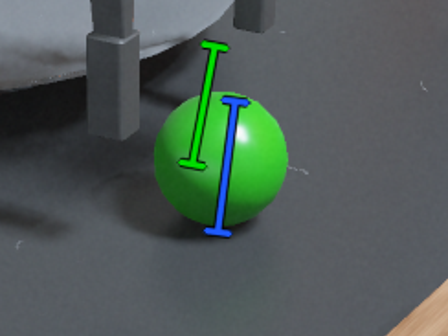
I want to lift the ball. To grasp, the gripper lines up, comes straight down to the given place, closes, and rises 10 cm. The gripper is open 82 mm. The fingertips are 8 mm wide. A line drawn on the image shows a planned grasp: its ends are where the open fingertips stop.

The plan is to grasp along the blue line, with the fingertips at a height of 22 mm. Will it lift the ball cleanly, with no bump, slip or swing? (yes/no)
yes
